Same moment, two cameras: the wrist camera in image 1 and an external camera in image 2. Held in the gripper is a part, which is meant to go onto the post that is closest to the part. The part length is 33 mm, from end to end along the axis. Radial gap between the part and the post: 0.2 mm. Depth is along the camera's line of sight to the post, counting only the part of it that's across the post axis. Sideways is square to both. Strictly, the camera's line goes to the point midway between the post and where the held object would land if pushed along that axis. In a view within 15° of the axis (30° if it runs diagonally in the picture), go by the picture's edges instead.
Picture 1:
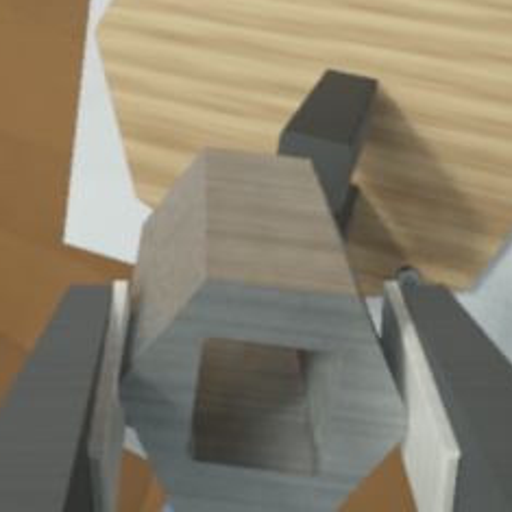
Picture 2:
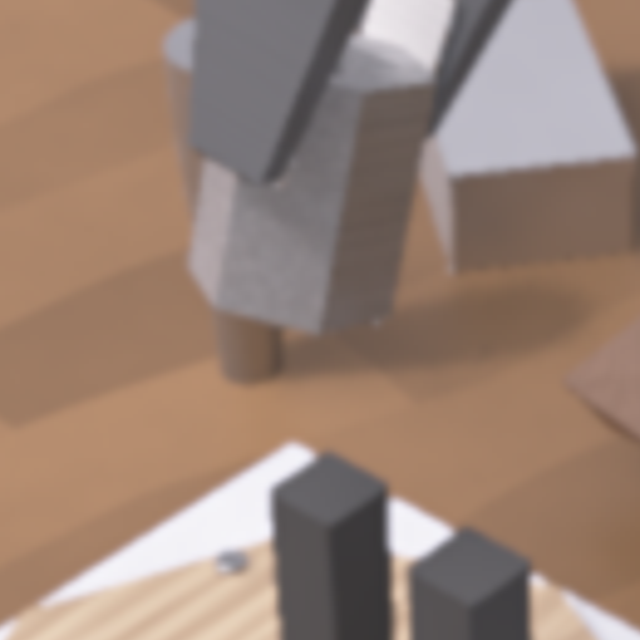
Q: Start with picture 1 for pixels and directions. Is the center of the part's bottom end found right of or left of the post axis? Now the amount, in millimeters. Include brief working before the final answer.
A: Leading end at (244, 236), post at (310, 171)
Gap along the axis ≈ 33.4 mm
Pushed straight on, it lands at (292, 157)
Its miss has a component of 21.6 px left
Scale that way ≈ 5.8 px/mm
Offset = 21.6 / 5.8 = 3.7 mm
Final answer: 3.7 mm left
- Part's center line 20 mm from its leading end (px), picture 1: (254, 323)
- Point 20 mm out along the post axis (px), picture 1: (286, 215)
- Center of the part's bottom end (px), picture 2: (289, 293)
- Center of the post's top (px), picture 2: (328, 487)
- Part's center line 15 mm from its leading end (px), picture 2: (308, 188)
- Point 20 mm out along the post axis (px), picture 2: (321, 370)
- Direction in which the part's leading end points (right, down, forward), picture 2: [-0.20, 0.89, 0.40]
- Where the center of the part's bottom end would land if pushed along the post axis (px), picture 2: (302, 493)

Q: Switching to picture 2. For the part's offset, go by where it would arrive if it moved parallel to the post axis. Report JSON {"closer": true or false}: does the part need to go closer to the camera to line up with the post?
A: {"closer": false}
